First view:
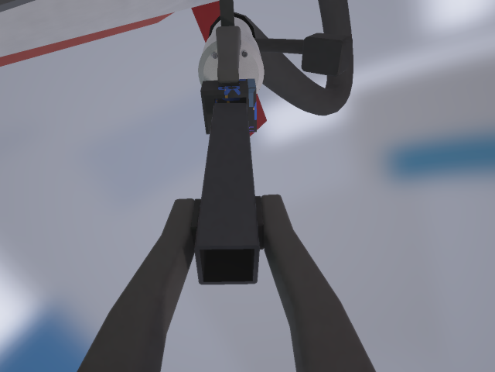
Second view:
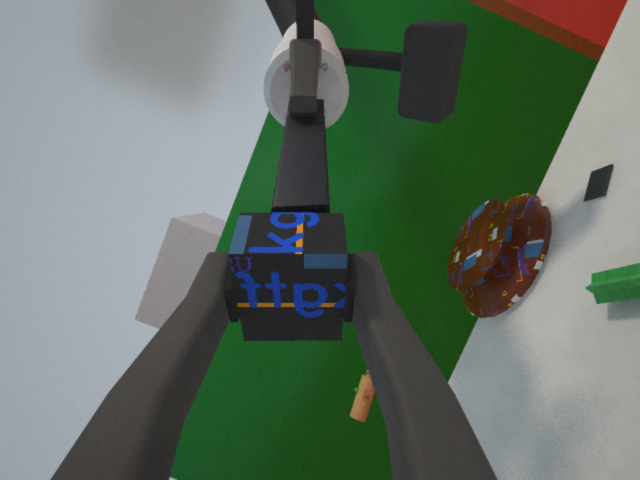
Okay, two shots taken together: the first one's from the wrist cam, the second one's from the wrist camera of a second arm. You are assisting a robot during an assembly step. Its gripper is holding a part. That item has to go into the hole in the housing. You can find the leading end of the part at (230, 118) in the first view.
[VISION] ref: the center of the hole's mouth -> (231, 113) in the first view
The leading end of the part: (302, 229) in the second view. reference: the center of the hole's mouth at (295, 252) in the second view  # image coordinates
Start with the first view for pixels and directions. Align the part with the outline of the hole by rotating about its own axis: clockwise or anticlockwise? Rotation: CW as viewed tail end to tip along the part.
Anticlockwise
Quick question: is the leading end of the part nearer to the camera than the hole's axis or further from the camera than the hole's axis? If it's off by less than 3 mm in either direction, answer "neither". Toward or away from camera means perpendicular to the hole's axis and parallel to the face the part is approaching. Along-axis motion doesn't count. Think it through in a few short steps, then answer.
The first view: tip at (230, 118), hole at (231, 113)
The second view: tip at (302, 229), hole at (295, 252)
Let g be the gap along the axis, d the offset away from the first view's camera, and s the offset to the right in the first view
s ≈ -0.4 mm
In the first view it looks 3.3 mm out along the axis: 0.4 g + 0.91 d = 3.3
In the second view it looks 8.0 mm out along the axis: 0.64 g - 0.13 d + 0.76 s = 8.0
Solving: g = 12.6 mm, d = -1.9 mm
Answer: neither
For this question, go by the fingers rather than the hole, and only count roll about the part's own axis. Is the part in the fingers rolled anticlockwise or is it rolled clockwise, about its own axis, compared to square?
Clockwise
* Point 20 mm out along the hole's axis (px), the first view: (231, 127)
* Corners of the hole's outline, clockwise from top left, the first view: (214, 98), (246, 97), (247, 126), (217, 128)
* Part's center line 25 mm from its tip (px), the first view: (230, 138)
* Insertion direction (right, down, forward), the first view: [-0.03, -0.62, 0.79]
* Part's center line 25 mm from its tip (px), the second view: (303, 192)
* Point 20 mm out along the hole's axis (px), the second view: (297, 217)
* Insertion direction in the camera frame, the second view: [0.01, 0.62, -0.79]
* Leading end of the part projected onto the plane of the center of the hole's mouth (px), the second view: (301, 252)
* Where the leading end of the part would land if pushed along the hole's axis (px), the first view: (230, 110)
